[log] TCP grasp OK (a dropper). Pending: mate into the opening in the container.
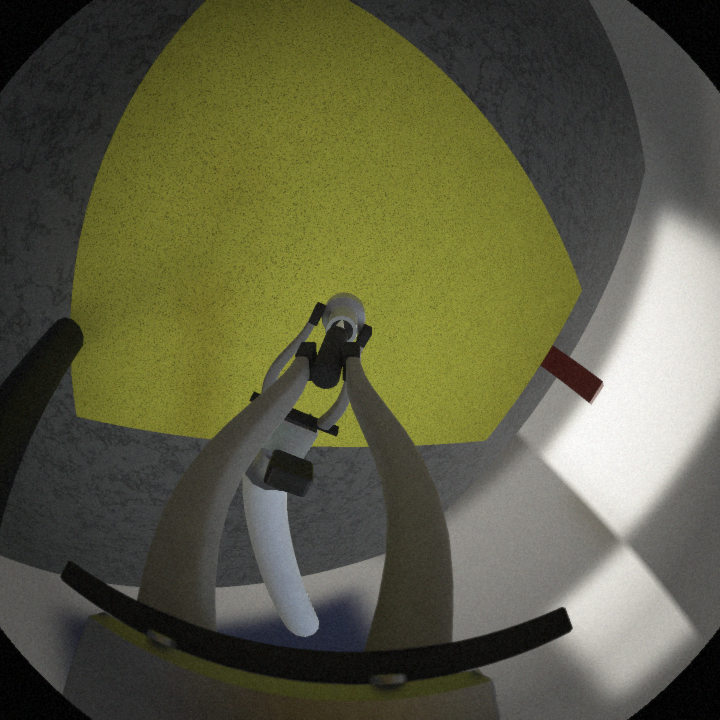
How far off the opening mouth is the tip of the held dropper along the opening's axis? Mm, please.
10.5 mm
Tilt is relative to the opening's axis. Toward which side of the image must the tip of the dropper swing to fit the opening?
Left
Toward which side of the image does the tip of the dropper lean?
Right
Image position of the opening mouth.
[341, 331]
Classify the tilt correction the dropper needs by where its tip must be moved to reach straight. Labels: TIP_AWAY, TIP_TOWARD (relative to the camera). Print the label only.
TIP_AWAY
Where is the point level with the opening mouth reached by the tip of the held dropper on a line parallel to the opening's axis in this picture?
[342, 317]
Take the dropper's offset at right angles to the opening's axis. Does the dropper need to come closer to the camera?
No.
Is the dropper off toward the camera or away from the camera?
toward the camera
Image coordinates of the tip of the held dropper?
[341, 321]
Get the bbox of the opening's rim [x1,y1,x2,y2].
[329, 319, 353, 341]
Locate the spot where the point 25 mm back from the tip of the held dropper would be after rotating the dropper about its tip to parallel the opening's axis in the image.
[339, 333]
